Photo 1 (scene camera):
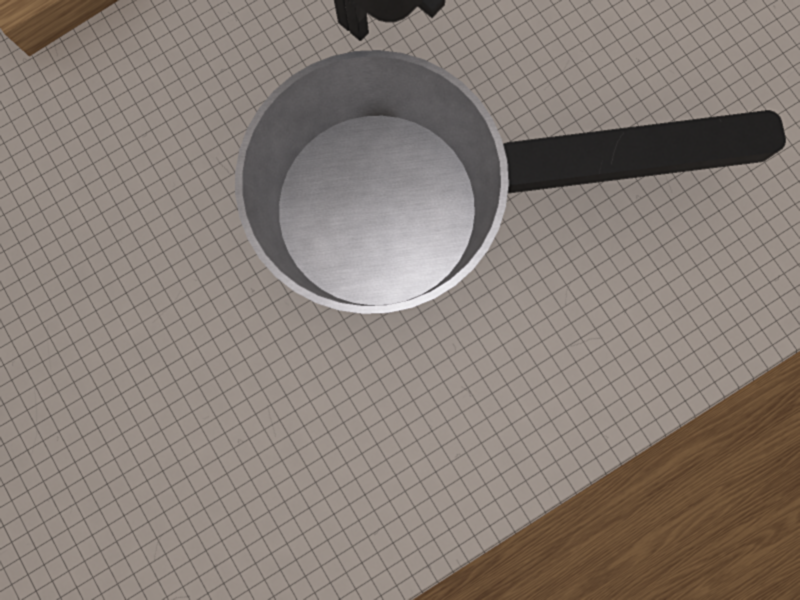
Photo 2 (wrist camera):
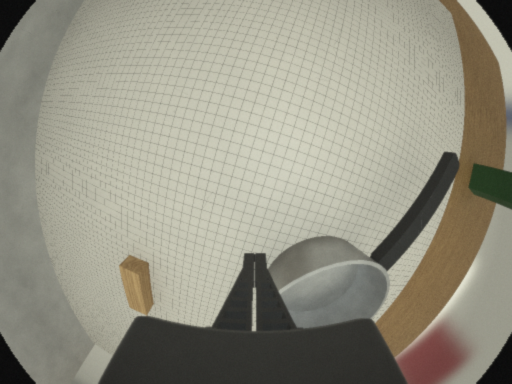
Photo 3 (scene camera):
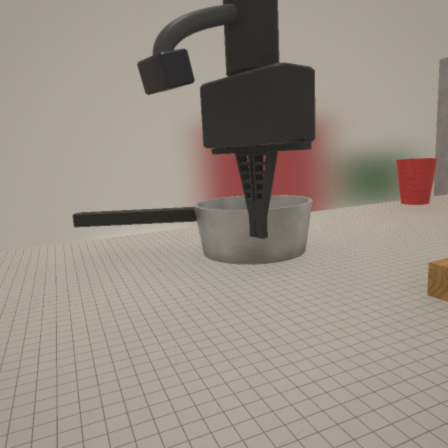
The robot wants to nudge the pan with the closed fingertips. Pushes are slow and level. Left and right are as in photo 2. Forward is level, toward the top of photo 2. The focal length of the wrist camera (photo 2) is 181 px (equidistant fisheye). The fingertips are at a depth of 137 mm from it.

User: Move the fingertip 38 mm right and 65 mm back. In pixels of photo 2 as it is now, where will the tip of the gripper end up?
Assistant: [293, 306]

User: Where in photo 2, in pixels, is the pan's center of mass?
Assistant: [326, 286]

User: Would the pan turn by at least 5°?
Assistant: Yes

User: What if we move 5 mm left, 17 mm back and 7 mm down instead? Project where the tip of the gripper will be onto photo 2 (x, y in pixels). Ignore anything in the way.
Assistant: [248, 268]

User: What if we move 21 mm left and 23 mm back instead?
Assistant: [230, 277]

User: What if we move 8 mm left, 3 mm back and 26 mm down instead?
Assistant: [246, 243]

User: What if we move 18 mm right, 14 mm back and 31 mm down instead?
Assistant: [273, 250]

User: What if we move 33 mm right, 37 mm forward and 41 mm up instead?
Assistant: [318, 239]
